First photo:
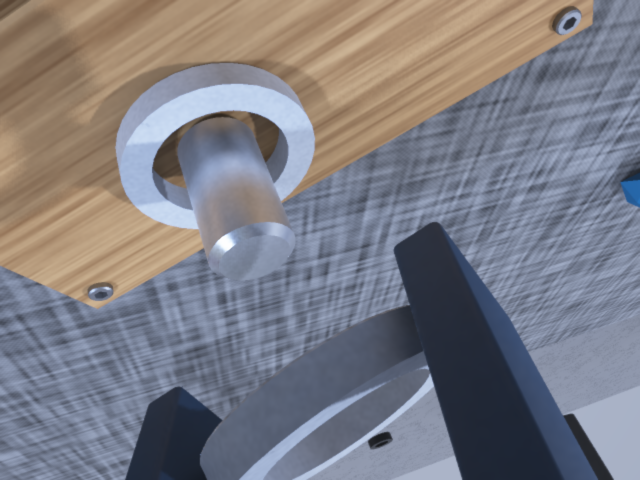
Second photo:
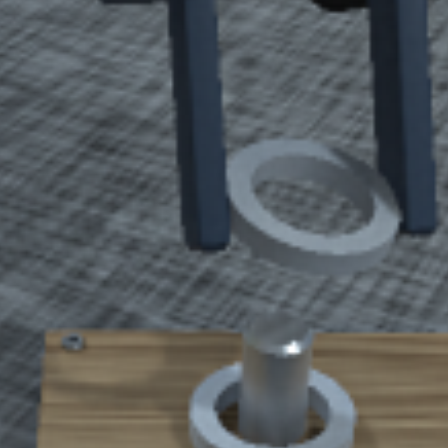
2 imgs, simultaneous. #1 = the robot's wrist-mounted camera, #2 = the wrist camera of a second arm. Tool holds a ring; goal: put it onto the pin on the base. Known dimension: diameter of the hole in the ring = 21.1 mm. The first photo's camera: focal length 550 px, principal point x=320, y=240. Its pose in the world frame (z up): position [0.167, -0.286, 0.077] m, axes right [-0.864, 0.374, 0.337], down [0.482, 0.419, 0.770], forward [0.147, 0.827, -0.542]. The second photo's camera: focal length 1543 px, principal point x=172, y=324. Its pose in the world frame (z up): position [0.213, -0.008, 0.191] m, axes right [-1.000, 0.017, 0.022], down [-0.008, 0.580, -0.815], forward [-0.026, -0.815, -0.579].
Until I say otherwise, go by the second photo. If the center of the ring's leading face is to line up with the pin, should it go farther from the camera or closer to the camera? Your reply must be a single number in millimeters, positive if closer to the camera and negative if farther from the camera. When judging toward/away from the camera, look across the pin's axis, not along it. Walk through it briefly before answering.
The second photo: leading end at x=305, y=217, pin at x=278, y=328
The first photo: leading end at x=324, y=389, pin at x=255, y=258
Let g be the gap along the axis, d the offset away from the second photo's camera, and s the offset to the right in the second photo
s ≈ 3.0 mm
In the second photo it looks 18.9 mm out along the axis: 0.82 g + 0.58 d = 18.9
In the first photo it looks 16.1 mm out along the axis: 0.83 g - 0.54 d - 0.11 s = 16.1
Solving: g = 21.4 mm, d = 2.4 mm
Answer: 2.4
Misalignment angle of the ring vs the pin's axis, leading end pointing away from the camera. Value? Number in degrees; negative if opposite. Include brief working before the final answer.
If it were straight, the ring would be seen about 59° from end-on
It's seen about 53° from end-on
Its tail end leans 59 - 53 = 6° closer to the camera, so its leading end points farther from the camera
Answer: 6
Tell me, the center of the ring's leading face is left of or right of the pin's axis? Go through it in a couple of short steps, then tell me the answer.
Leading end at x=305, y=217, pin at x=278, y=328
Gap along the axis ≈ 21.4 mm
Pushed straight on, it lands at x=296, y=321
Its miss has a component of 17.4 px right
Scale that way ≈ 5.73 px/mm
Offset = 17.4 / 5.73 = 3.0 mm
Answer: Right
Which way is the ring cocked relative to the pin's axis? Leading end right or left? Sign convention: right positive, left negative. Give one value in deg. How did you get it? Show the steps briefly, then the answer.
Leading end at x=305, y=217
10 mm back along its center line: x=321, y=170
If it were straight, that would be at x=310, y=164
The difference has a component of 11.5 px right
At about 6.14 px/mm, that's 11.5 / 6.14 = 1.9 mm
Its tail end leans asin(1.9 / 10) = 11° that way, so its leading end points left
Answer: -11
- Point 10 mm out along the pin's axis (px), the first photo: x=276, y=321
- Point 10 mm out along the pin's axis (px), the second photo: x=282, y=280
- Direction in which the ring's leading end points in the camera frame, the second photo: [-0.20, 0.72, 0.67]
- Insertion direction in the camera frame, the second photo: [-0.02, 0.81, 0.58]
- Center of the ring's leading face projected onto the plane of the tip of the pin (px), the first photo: x=268, y=240
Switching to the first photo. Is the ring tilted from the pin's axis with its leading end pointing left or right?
Left
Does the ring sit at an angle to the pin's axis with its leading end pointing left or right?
Left
